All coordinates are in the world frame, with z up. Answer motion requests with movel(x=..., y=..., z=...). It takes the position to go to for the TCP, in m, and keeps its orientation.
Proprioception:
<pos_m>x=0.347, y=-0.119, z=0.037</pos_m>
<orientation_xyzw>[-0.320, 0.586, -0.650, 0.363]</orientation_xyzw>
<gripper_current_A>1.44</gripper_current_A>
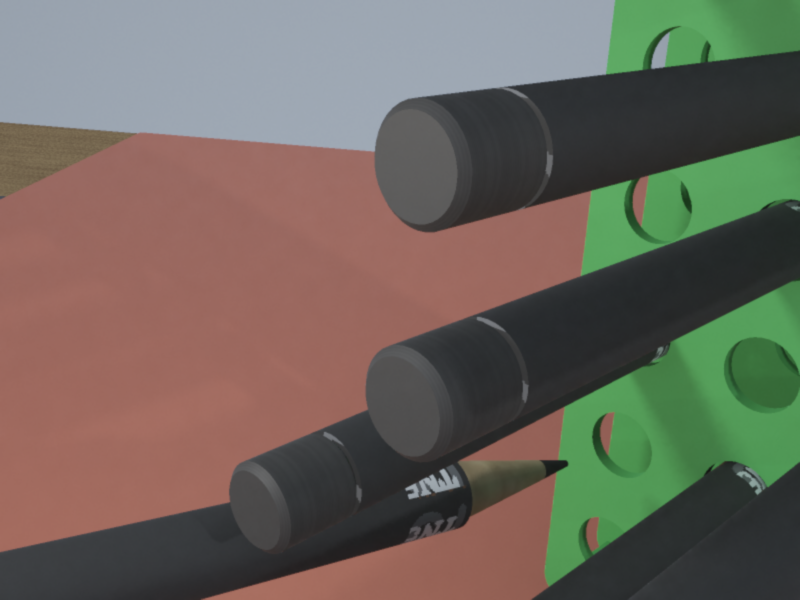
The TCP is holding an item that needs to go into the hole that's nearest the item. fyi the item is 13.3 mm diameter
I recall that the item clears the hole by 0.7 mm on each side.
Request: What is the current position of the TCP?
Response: x=0.347, y=-0.119, z=0.037
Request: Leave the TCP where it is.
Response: movel(x=0.347, y=-0.119, z=0.037)
